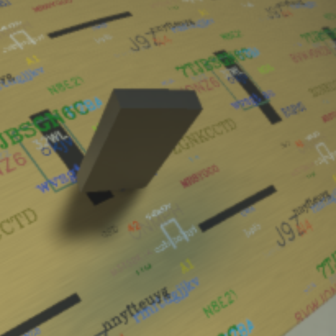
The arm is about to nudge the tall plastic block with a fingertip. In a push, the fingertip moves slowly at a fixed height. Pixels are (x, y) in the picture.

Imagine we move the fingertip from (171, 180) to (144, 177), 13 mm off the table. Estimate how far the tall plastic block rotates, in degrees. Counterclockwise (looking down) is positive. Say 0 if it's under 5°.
0
